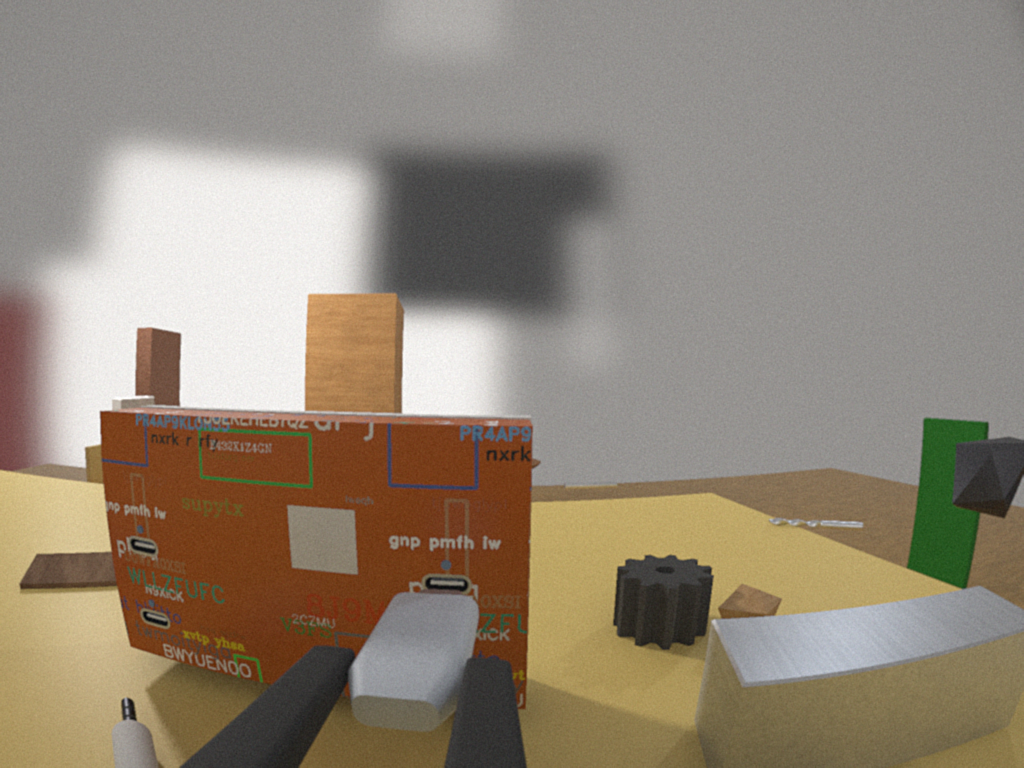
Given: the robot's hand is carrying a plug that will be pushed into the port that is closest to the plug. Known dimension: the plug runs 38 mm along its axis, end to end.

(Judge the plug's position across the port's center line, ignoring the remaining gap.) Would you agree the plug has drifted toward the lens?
Yes
